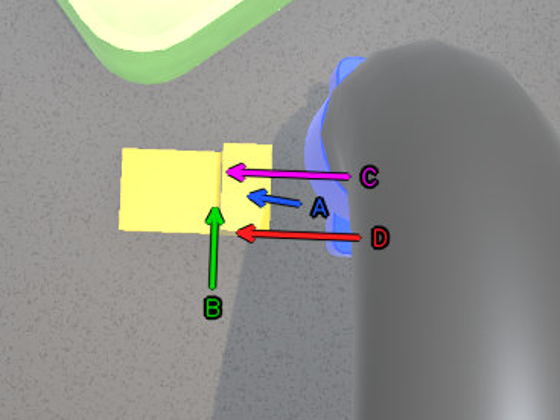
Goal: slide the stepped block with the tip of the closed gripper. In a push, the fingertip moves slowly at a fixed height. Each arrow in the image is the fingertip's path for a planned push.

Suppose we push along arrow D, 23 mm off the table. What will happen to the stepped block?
It slides, and turns clockwise by about 15° (seen from above).
